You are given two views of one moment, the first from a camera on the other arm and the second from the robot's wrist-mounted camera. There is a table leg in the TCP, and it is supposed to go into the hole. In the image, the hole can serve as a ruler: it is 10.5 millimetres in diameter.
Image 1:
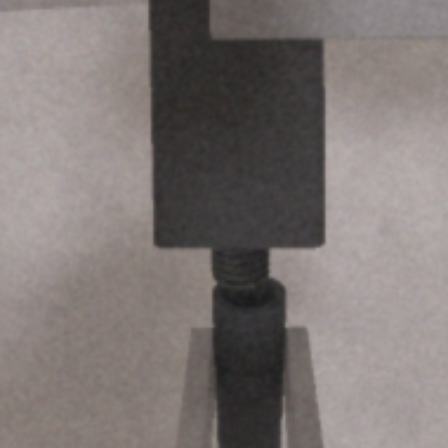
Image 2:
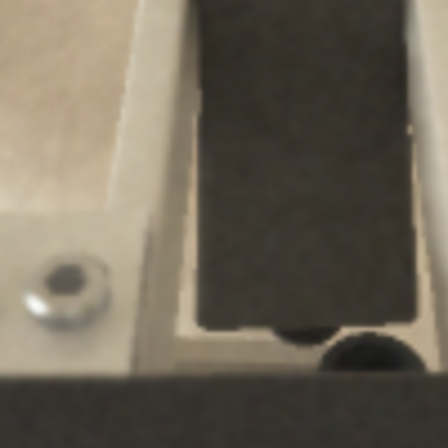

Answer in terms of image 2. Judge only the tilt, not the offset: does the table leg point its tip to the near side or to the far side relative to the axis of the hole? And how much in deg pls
0°
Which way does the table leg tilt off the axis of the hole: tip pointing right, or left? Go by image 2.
right
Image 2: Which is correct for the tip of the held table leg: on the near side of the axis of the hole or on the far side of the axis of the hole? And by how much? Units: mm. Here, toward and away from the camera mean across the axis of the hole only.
0.2 mm to the far side
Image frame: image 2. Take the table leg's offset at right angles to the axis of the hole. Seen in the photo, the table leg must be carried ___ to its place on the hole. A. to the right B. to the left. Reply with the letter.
A
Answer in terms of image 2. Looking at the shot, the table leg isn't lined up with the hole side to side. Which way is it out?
Left
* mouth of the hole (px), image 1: (249, 292)
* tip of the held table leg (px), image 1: (240, 274)
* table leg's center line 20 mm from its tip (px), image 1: (239, 161)
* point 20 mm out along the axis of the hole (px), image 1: (249, 191)
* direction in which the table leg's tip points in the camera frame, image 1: [0.01, 0.77, 0.64]
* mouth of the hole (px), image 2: (373, 376)
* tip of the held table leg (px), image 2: (304, 317)
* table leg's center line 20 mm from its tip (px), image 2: (303, 197)
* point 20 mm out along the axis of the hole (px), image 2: (386, 264)
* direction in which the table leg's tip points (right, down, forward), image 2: [0.03, 0.83, 0.55]
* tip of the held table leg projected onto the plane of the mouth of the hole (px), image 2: (301, 366)
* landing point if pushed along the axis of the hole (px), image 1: (241, 319)
